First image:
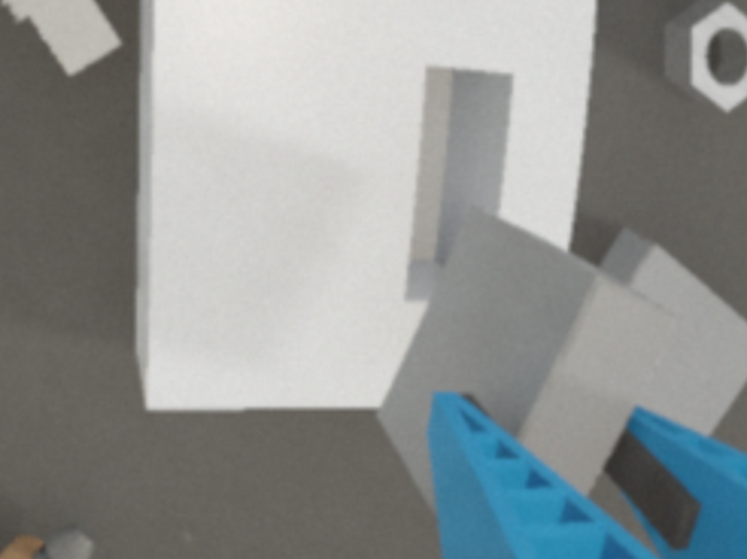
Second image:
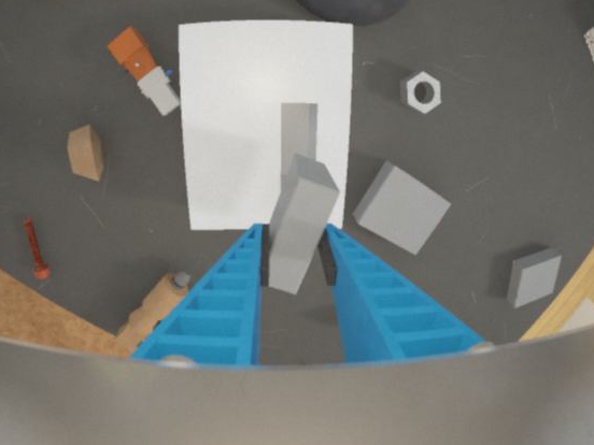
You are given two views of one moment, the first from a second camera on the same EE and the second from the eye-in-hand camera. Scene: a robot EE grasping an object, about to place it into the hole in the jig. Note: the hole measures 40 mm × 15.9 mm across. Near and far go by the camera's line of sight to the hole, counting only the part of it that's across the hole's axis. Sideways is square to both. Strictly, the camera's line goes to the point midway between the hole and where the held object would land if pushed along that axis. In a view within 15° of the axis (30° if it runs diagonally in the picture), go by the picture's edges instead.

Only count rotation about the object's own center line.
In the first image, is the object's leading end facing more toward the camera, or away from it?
away
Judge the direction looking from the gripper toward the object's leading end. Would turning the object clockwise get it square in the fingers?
no
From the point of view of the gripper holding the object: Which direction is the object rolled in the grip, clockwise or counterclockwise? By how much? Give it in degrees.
19 deg clockwise
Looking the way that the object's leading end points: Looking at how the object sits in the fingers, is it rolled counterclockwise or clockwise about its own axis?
clockwise
